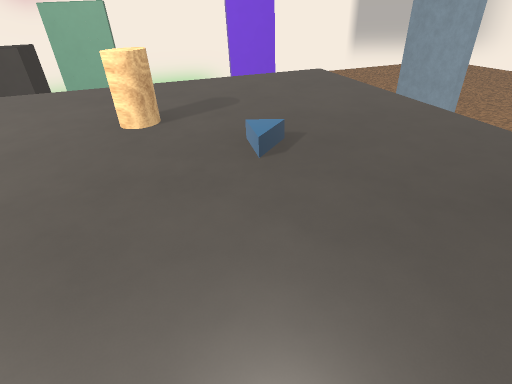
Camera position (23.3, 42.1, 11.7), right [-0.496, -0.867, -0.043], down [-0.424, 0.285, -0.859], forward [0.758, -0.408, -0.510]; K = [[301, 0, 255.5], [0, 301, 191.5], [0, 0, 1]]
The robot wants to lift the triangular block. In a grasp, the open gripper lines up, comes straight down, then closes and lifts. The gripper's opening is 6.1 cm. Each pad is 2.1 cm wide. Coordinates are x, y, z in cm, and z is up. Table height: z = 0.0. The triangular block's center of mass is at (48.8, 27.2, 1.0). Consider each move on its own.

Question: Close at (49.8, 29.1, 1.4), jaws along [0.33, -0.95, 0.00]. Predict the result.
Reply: A finger hits the triangular block on the way in.

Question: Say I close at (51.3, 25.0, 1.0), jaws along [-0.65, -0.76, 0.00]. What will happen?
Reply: The fingers miss it, and close on air.

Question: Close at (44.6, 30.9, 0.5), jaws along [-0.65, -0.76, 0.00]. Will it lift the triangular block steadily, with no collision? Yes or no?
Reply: No

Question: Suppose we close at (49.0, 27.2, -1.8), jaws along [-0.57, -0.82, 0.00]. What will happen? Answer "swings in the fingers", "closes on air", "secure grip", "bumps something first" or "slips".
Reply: bumps something first
